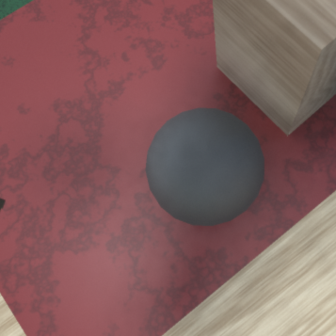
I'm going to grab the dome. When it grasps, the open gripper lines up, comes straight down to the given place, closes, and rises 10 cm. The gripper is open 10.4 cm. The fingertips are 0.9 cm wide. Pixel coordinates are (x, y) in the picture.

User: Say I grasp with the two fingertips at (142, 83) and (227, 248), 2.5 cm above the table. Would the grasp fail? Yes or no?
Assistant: Yes
